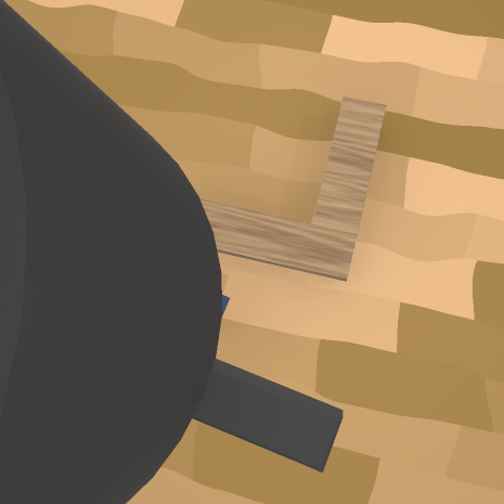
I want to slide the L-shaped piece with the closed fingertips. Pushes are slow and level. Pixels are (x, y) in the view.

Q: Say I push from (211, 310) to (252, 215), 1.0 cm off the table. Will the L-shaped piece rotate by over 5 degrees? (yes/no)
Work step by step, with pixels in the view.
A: In the view, it goes mostly up.
The center of mass is at (301, 208).
The push's line passes left of the center of mass.
Pushing up, left of the center of mass, turns it clockwise.
Answer: yes
